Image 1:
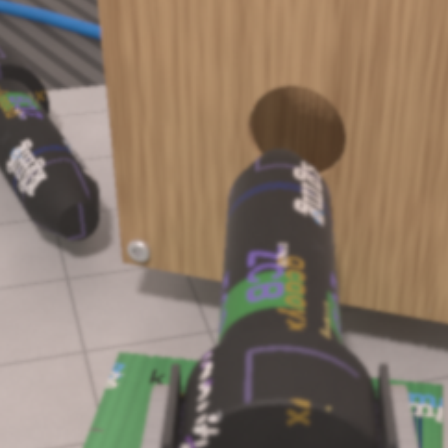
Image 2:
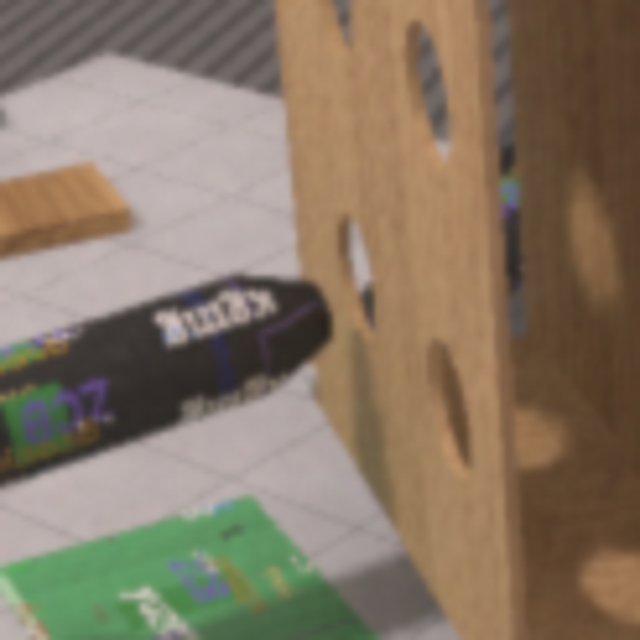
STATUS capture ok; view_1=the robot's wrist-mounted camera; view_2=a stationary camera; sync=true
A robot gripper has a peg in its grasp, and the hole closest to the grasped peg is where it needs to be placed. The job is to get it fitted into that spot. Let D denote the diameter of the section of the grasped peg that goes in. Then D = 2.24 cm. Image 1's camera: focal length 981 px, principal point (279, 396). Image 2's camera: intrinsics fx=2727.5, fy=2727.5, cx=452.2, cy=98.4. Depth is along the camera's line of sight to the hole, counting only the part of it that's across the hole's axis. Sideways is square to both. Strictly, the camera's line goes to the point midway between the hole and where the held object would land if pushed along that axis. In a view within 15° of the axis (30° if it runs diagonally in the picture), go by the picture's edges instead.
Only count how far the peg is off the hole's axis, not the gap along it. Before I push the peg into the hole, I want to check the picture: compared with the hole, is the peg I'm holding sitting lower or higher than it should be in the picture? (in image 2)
lower

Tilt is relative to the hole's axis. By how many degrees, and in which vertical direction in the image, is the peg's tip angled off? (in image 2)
7° up

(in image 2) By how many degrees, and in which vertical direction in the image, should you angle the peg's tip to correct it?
7° down

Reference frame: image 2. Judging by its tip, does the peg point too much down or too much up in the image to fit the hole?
up

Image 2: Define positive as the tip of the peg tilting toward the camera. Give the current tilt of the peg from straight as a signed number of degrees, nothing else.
-13

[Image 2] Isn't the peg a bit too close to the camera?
No

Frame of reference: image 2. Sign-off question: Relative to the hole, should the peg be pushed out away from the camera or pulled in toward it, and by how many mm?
In toward the camera, 4.2 mm
